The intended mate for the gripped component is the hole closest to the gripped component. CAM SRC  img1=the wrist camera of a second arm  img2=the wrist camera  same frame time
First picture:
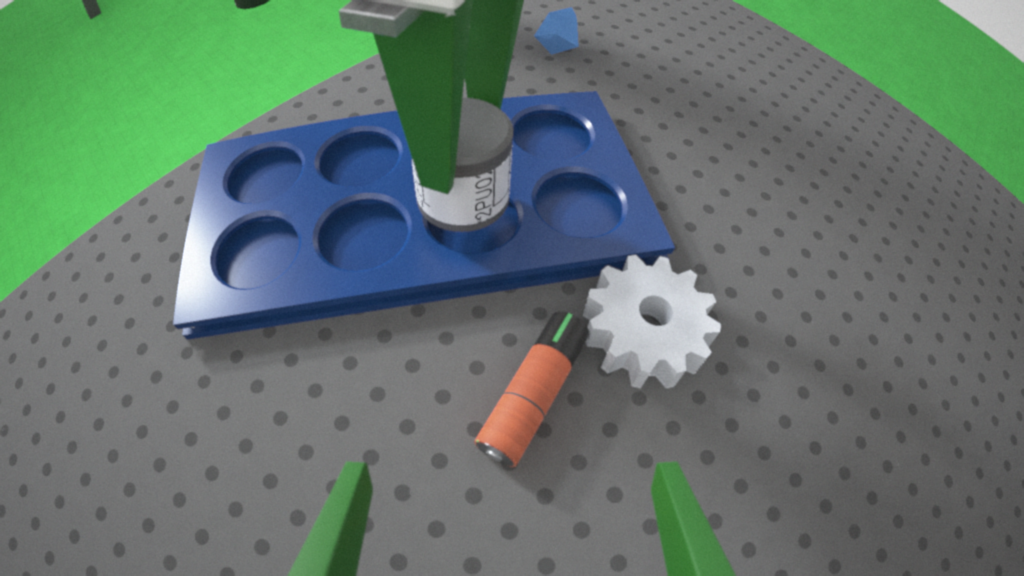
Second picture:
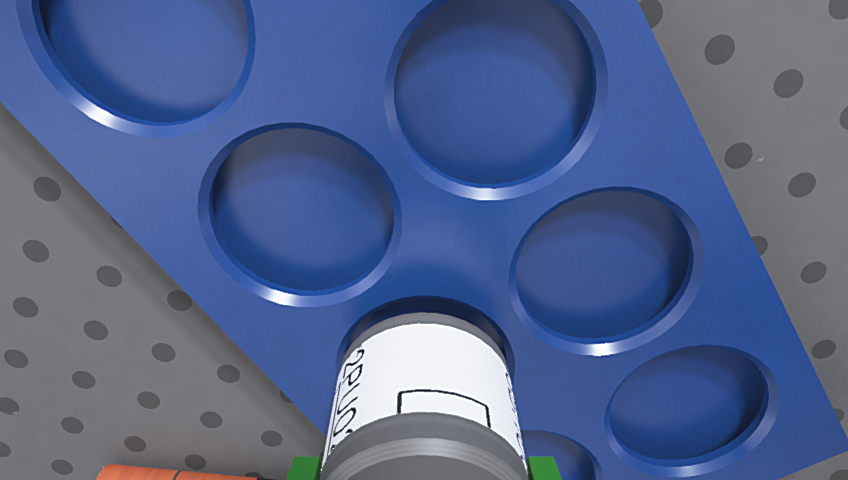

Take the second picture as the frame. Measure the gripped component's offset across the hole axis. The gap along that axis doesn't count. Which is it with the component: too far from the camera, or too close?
Too close to the camera, 4.6 mm.
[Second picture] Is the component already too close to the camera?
Yes
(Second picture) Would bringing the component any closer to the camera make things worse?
Yes
